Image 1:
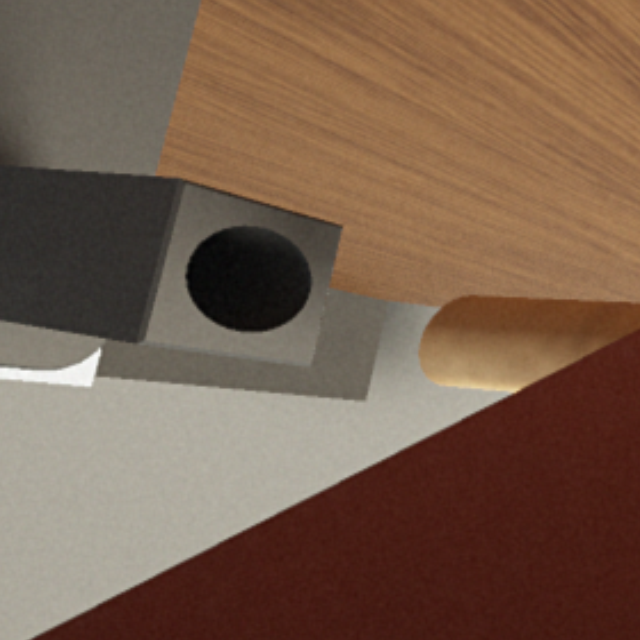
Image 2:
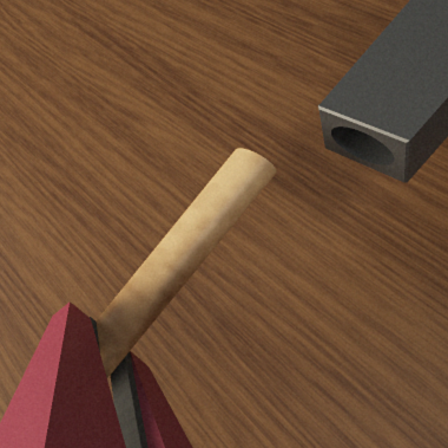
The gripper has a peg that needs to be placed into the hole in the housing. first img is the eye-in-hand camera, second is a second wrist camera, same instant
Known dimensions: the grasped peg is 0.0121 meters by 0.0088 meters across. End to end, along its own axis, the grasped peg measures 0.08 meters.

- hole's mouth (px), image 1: [252, 279]
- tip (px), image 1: [461, 339]
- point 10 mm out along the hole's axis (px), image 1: [327, 288]
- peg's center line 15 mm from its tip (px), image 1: [581, 347]
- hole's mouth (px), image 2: [361, 145]
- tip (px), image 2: [255, 161]
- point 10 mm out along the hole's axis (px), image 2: [328, 183]
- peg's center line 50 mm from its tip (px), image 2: [109, 339]
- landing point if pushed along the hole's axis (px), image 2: [297, 113]
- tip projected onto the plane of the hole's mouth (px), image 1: [365, 326]
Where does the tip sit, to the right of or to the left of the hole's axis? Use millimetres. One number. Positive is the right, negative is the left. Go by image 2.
-14.2
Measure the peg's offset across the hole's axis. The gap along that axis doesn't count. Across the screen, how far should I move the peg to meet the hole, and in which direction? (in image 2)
14.2 mm to the right
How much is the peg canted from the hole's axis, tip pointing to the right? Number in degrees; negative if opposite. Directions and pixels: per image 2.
-1
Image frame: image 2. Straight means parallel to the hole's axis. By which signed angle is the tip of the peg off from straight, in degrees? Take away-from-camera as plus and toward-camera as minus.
-3°
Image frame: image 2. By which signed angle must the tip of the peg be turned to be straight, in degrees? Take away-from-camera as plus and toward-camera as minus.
+3°
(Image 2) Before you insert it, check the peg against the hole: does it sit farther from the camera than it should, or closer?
Farther
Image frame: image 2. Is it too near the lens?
No
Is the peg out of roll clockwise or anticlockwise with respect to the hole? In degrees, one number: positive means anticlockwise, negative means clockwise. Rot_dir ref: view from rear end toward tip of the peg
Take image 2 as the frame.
30
